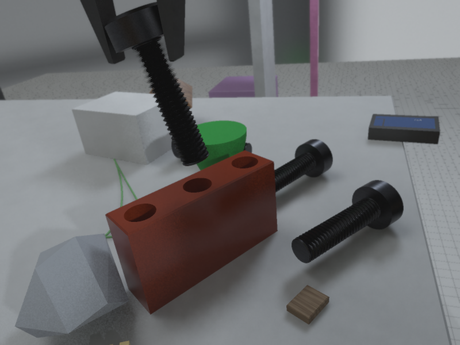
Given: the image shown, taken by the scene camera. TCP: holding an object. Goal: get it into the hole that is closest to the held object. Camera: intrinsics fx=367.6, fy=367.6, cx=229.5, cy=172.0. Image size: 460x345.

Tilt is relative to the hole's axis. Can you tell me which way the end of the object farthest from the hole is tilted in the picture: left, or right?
Left
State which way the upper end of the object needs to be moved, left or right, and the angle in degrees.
Right, 13 degrees
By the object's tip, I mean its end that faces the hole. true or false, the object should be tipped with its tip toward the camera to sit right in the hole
false
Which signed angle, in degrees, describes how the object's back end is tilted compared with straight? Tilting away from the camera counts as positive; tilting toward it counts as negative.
+8°
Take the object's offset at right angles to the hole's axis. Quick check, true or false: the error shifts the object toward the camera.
True
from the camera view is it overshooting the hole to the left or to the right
to the right
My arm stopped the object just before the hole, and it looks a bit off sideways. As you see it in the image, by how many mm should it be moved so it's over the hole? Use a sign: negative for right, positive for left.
+2 mm
